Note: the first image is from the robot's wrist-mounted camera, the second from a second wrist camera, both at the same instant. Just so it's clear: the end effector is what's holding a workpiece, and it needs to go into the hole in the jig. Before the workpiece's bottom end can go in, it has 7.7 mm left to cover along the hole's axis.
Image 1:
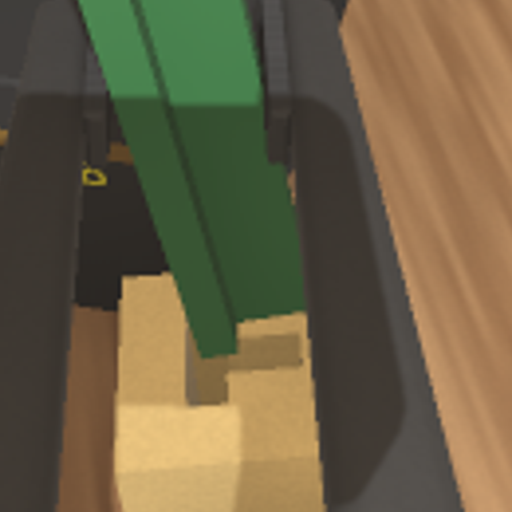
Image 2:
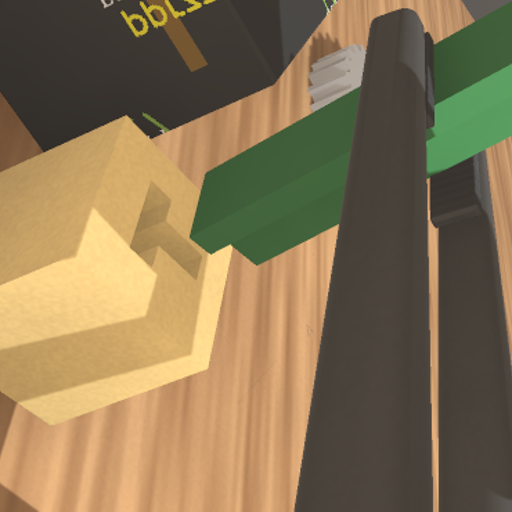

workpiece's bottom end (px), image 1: [257, 306]
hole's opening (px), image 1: [243, 354]
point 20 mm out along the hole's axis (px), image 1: [228, 229]
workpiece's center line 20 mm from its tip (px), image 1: [219, 174]
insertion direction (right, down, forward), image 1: [0.06, 0.76, 0.65]
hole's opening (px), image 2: [171, 241]
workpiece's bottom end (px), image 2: [226, 231]
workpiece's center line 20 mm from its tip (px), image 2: [343, 169]
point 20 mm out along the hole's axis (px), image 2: [294, 190]
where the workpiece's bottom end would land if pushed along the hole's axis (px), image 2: [180, 249]
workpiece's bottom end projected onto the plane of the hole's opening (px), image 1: [262, 352]
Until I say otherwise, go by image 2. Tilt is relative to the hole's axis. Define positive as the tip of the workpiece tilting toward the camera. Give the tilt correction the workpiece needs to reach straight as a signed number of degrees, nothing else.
4
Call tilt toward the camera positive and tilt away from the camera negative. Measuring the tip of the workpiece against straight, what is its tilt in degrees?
-4°
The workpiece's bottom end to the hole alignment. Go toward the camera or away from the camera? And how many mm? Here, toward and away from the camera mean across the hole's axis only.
1.3 mm toward
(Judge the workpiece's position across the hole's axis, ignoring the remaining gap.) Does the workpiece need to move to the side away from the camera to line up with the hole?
No
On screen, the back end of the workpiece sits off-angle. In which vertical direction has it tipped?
Up
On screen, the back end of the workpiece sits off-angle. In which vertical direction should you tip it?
Down
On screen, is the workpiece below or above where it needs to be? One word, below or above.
below
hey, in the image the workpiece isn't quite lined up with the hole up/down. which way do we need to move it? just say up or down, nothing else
up
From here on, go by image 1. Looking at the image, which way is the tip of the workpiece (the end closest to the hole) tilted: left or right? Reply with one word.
right
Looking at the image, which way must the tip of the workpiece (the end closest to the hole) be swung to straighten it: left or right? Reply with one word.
left
